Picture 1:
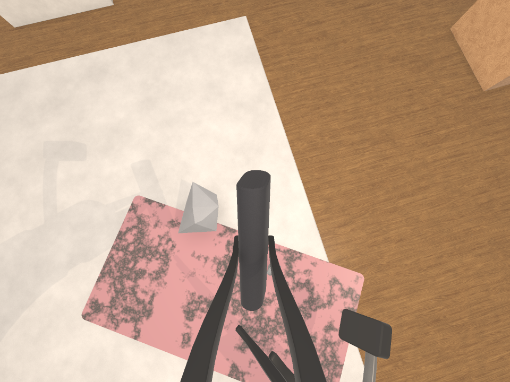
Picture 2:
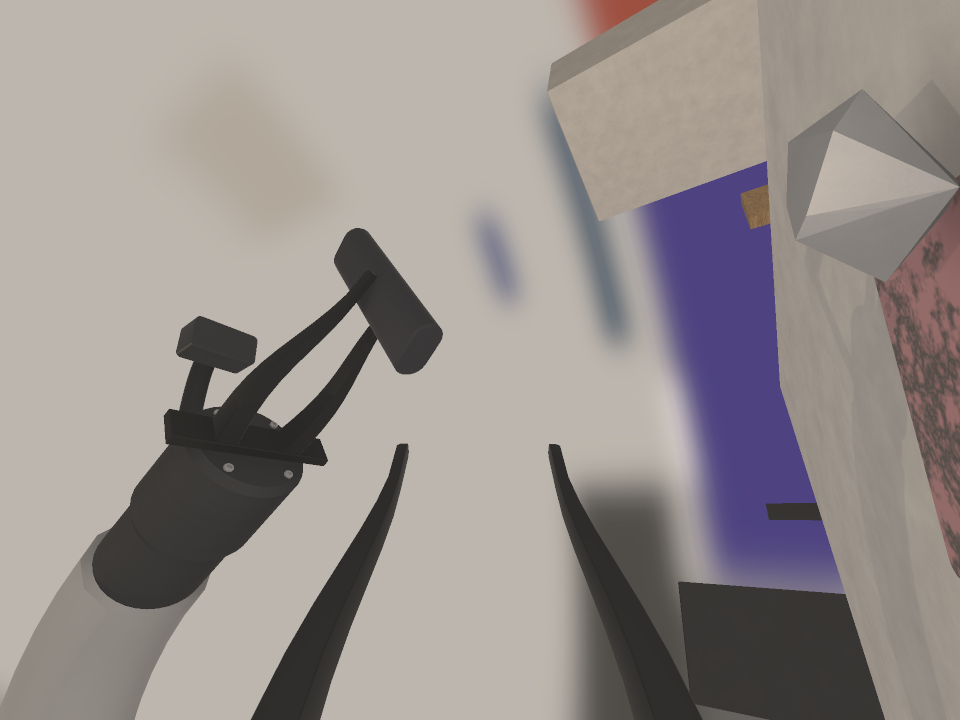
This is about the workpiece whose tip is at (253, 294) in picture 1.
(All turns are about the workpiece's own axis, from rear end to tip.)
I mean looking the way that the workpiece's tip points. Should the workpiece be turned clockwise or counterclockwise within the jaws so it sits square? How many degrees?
13° counterclockwise
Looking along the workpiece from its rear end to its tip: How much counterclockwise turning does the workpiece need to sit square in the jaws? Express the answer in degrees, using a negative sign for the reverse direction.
13
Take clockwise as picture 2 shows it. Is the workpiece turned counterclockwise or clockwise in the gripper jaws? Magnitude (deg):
13° counterclockwise
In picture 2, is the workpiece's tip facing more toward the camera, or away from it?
Toward
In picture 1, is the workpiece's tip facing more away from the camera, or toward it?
Away
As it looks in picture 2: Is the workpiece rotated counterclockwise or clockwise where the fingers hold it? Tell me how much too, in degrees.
13° counterclockwise
